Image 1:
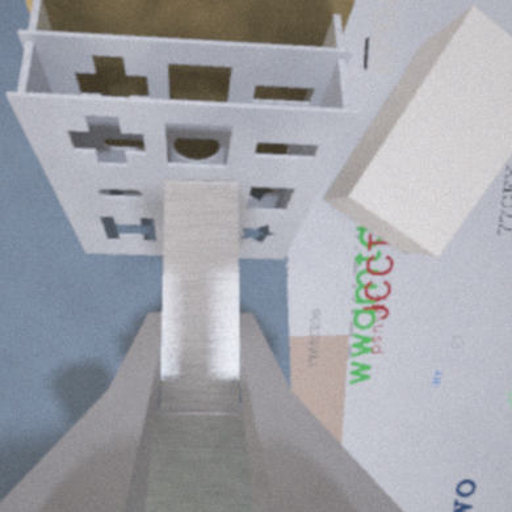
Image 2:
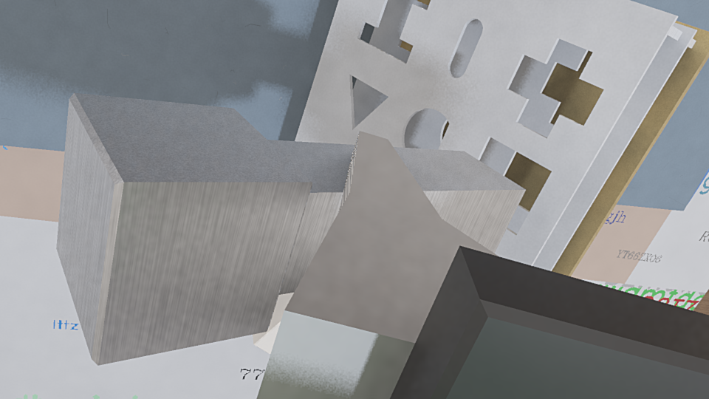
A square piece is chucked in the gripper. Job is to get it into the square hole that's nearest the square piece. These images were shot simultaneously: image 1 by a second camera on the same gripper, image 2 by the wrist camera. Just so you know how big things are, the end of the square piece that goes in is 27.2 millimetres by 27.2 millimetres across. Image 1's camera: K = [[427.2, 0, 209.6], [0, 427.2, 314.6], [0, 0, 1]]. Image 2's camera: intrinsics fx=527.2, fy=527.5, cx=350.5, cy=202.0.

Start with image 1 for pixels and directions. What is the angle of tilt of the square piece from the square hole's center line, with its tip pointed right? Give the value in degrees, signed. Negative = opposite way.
-1
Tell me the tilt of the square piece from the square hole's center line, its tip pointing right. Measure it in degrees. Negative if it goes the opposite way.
-1
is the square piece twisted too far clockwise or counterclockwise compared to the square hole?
counterclockwise
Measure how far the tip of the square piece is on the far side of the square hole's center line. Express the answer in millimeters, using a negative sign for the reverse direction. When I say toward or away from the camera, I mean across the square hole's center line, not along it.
-6.2
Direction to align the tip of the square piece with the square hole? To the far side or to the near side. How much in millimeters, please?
far side, 6.2 mm
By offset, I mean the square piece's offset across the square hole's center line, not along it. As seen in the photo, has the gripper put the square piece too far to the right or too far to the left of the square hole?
It has put it too far to the right.
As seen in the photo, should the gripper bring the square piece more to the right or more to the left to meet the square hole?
It should bring it more to the left.
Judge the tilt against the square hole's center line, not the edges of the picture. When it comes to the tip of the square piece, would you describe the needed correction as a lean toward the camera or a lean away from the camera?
Away
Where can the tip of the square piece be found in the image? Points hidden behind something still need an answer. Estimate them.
(201, 193)
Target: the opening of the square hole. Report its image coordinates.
(198, 147)
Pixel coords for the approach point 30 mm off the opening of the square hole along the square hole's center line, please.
(196, 207)
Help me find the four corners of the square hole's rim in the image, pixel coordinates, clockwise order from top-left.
(164, 122), (232, 126), (226, 168), (167, 165)
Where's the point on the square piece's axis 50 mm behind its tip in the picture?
(200, 316)
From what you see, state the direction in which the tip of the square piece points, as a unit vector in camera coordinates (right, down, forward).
[0.00, -0.99, 0.13]
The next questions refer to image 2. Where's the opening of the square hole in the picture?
(502, 185)
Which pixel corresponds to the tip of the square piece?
(478, 205)
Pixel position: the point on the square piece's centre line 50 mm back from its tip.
(364, 210)
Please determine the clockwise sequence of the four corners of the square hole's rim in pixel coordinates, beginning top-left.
(488, 136), (551, 171), (516, 235), (459, 197)
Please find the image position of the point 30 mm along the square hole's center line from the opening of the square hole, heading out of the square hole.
(461, 192)
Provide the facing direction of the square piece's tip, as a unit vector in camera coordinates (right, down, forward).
[0.78, -0.02, 0.63]
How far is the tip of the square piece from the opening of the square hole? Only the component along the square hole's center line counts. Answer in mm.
27.2 mm
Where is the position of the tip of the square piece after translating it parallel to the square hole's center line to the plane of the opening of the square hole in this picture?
(514, 197)
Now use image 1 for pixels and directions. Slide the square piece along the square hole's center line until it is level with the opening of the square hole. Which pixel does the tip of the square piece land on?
(202, 137)
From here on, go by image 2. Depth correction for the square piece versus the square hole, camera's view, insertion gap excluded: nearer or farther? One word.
farther
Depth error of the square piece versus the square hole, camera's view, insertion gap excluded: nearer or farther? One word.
nearer
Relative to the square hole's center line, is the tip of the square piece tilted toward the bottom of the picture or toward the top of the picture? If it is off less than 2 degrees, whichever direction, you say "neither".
down
